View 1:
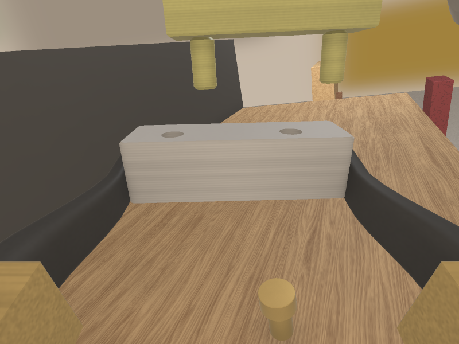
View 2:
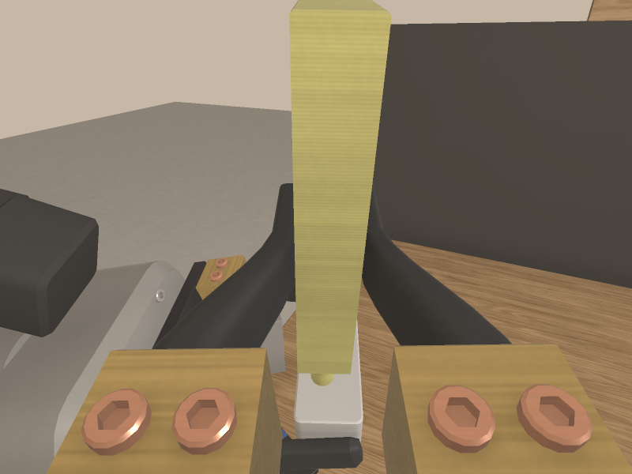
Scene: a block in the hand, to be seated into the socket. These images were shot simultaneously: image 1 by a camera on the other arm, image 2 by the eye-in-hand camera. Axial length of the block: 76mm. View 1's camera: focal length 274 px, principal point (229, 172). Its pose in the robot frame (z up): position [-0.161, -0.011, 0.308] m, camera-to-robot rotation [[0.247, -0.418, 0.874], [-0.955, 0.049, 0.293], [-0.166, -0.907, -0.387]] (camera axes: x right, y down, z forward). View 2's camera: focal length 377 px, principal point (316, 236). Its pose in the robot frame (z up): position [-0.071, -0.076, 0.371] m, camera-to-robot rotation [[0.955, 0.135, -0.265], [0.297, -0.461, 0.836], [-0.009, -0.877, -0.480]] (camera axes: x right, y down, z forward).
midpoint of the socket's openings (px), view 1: (231, 132)
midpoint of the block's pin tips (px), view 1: (268, 85)
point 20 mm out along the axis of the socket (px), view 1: (229, 46)
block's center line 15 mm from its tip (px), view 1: (269, 14)
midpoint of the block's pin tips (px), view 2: (322, 328)
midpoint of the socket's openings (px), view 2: (322, 328)
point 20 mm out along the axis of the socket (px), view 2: (321, 280)
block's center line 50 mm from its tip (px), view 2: (328, 154)
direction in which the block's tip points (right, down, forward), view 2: [-0.02, 0.81, 0.58]
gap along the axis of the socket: 11.2 mm
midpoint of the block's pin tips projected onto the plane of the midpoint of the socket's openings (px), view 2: (322, 353)
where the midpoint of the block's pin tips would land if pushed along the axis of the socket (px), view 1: (267, 131)
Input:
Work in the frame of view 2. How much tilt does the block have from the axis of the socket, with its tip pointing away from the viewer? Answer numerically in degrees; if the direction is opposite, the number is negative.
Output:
-1.1
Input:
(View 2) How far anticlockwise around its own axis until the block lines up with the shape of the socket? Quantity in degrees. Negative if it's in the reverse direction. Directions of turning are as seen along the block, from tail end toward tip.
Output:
-1.7
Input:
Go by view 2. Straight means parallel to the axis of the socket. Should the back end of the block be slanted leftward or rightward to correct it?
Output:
It should be slanted leftward.
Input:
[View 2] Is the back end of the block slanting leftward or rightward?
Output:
It slants rightward.
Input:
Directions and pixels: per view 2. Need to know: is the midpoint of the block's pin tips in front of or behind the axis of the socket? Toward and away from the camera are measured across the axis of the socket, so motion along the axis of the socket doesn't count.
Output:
in front
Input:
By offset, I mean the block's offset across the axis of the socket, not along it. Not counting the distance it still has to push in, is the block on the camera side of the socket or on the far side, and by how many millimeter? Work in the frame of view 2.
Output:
On the camera side, 9.0 mm.
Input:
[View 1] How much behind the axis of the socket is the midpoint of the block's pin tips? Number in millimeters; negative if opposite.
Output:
1.1
